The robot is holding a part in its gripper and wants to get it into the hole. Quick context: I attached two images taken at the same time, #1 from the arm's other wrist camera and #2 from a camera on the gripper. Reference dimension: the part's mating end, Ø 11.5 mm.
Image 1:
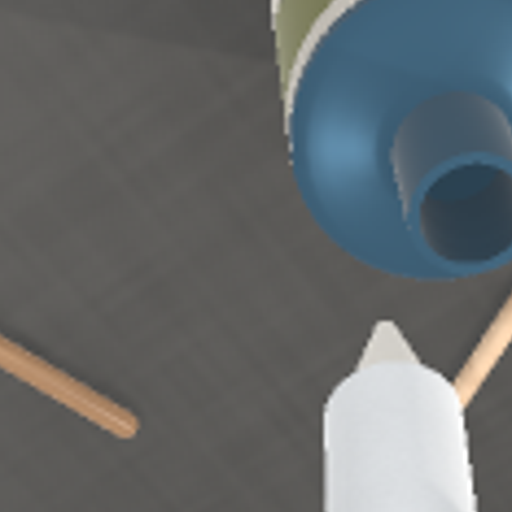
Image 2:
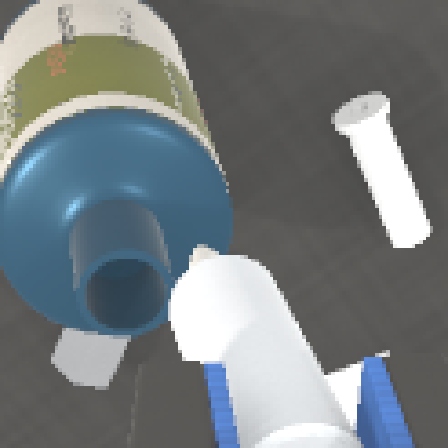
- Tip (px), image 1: [385, 329]
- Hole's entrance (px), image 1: [472, 214]
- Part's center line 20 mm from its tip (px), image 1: [393, 427]
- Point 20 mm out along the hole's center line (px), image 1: [497, 294]
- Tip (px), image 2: [200, 252]
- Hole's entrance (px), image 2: [125, 294]
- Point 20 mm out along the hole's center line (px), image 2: [137, 360]
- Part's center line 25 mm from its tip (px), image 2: [233, 326]
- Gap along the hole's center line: 8 mm
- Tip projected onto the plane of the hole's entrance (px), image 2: [193, 229]
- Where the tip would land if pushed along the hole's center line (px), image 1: [378, 296]
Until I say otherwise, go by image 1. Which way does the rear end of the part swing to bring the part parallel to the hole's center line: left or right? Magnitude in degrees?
3.4° right
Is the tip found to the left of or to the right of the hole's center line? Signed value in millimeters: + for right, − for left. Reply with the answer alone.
-13
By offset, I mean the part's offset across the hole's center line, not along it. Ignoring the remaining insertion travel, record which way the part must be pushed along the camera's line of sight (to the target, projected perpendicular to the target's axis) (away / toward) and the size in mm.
Toward, 7 mm
